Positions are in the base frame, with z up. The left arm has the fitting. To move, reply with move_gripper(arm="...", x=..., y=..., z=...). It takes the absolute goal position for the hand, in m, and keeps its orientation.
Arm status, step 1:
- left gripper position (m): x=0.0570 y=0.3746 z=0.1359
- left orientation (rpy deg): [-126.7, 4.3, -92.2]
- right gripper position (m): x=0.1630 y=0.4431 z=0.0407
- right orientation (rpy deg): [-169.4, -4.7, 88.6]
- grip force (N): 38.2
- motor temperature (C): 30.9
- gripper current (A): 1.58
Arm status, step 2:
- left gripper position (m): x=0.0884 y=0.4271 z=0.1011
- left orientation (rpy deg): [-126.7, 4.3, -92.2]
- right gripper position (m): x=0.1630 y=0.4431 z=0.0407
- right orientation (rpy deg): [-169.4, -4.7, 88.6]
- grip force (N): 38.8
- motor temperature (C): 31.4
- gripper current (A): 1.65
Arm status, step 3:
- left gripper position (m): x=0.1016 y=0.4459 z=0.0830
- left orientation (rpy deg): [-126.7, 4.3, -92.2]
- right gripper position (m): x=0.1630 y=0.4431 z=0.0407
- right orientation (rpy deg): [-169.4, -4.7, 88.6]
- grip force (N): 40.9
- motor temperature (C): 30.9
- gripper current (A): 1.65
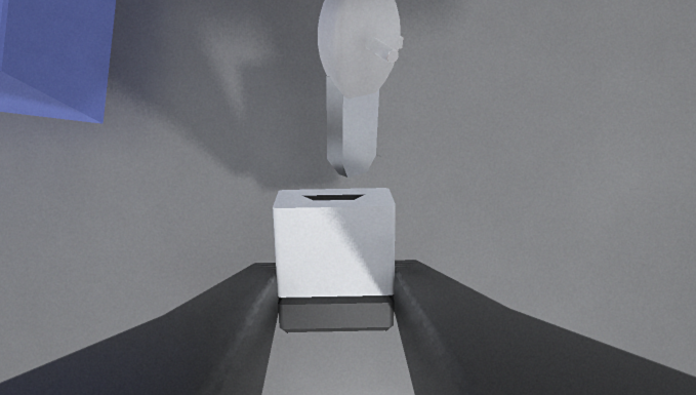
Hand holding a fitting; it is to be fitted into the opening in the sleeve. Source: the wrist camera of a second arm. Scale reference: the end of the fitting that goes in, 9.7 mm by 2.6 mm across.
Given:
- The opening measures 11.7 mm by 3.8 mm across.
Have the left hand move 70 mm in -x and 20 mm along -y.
move_gripper(arm="left", x=0.0316, y=0.4259, z=0.0830)
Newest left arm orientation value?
[-126.7, 4.3, -92.2]
